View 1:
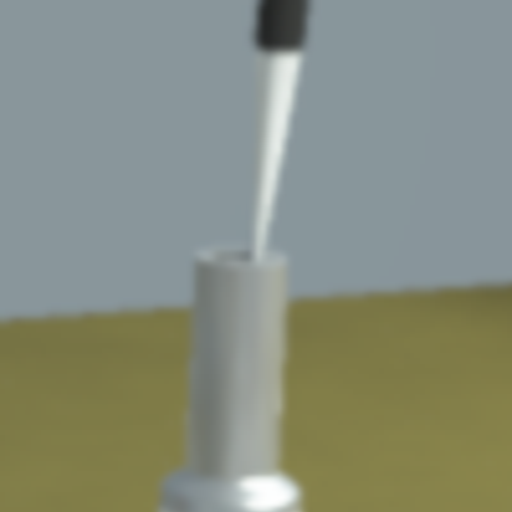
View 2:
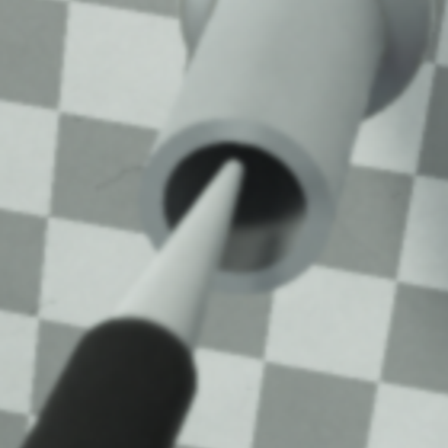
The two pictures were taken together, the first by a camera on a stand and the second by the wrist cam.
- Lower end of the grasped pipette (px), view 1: (255, 259)
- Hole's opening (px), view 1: (241, 257)
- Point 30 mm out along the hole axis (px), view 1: (250, 78)
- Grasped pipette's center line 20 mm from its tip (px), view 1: (268, 141)
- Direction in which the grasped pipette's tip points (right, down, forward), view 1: [-0.09, 0.98, 0.17]
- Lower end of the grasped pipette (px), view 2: (233, 170)
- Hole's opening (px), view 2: (234, 207)
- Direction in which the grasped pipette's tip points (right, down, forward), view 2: [0.22, -0.42, 0.88]
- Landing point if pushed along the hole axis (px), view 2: (234, 169)
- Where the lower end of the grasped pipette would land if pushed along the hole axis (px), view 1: (255, 260)
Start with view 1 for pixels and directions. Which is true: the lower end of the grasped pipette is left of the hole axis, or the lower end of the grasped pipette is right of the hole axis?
Right
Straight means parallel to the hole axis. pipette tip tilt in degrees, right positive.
-3
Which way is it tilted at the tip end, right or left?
left
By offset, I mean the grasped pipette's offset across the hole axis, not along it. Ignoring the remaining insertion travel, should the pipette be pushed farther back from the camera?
Yes.
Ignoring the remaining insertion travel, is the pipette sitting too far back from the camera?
No.
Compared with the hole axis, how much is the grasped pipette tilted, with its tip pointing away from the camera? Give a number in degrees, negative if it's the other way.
2
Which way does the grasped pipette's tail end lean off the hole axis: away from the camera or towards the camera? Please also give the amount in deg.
Towards, 2°
